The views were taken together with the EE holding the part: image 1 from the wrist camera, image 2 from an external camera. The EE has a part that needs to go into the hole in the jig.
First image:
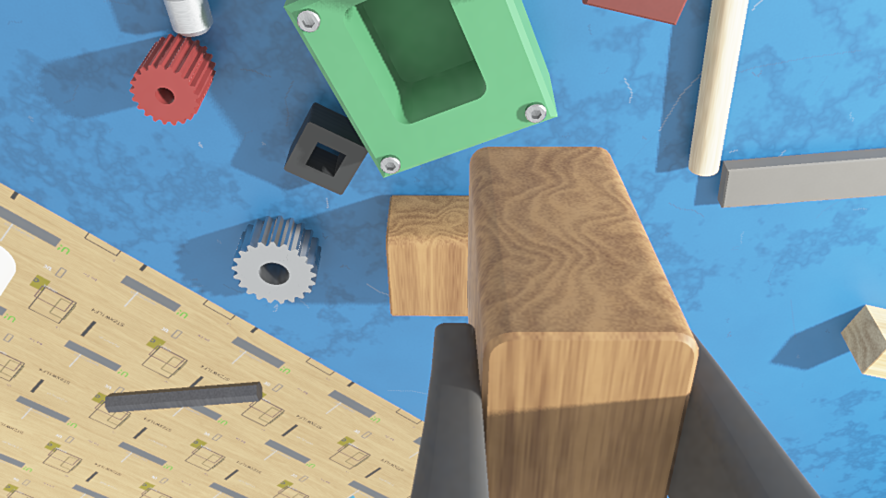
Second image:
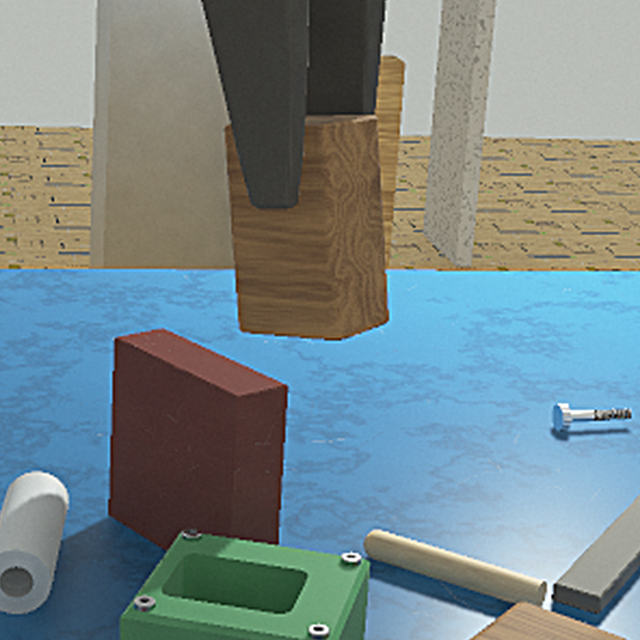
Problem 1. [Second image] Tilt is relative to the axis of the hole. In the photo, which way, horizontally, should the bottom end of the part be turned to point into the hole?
Left
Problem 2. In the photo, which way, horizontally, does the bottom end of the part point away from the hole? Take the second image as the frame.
Right
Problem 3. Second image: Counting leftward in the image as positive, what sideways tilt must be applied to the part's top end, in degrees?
-7°
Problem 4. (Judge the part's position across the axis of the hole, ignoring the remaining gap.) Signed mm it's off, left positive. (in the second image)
-19 mm
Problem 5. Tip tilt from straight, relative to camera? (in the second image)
6° toward the camera.
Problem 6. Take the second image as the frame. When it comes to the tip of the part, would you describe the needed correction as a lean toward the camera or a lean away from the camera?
Away
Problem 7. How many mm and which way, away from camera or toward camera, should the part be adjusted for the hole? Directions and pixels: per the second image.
21 mm toward the camera.
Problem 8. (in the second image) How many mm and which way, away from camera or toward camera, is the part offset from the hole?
21 mm away from the camera.
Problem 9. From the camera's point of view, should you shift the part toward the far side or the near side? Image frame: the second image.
The near side
